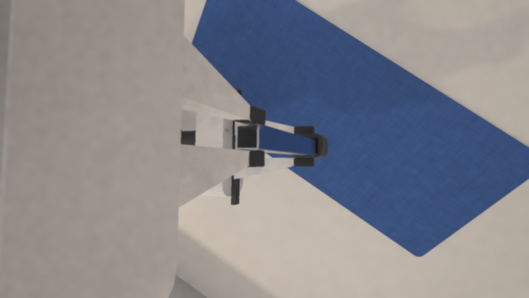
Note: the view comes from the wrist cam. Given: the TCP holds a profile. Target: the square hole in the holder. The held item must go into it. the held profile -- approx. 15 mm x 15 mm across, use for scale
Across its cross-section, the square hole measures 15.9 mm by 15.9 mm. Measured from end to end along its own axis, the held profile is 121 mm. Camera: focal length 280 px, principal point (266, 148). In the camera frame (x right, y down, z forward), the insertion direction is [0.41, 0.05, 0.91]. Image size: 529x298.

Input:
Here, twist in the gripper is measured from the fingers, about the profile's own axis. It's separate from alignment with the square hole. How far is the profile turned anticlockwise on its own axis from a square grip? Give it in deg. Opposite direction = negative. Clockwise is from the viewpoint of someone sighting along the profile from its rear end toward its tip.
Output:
0
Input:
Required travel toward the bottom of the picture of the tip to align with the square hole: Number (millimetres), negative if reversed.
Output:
-3
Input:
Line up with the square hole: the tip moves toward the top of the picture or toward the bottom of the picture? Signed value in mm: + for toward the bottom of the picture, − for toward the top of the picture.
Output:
-3
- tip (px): (307, 147)
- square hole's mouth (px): (310, 145)
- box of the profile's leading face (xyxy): [300, 139, 315, 155]
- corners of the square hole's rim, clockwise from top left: (302, 137), (318, 137), (318, 153), (302, 153)
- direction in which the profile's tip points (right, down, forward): [0.41, 0.05, 0.91]
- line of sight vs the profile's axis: 16°
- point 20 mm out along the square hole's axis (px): (304, 144)
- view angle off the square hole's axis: 16°
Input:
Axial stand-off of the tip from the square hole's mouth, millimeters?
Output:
Can't tell exactly at this size: roughly 0 to 19 mm. A closer look would settle it.
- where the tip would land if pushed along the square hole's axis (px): (310, 148)
